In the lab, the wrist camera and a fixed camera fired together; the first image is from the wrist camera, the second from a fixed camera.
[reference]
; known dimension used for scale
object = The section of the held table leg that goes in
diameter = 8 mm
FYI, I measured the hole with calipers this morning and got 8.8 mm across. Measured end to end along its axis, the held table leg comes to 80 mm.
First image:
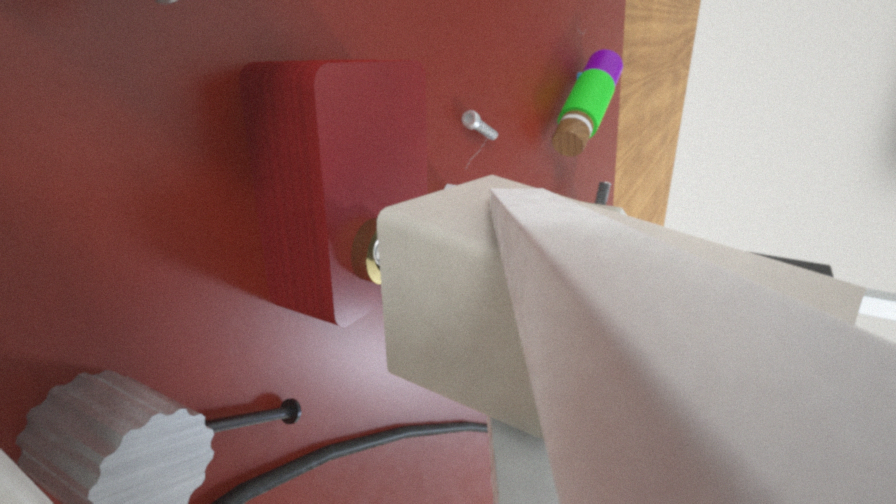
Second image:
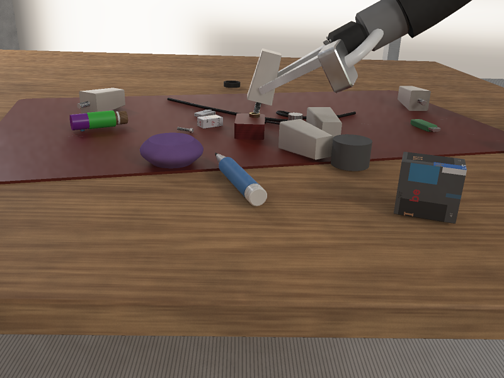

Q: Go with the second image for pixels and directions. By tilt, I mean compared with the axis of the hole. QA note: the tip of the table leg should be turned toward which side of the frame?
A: Right
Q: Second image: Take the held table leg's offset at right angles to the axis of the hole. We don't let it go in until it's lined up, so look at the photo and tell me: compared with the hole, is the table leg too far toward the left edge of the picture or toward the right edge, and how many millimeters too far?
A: Toward the right edge, 1.9 mm
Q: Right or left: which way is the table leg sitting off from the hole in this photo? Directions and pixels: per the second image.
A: right
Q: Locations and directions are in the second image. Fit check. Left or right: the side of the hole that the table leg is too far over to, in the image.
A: Right
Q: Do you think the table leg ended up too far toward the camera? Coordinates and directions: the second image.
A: Yes
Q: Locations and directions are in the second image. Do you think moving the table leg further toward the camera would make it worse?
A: Yes
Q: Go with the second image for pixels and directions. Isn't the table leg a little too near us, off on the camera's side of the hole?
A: Yes
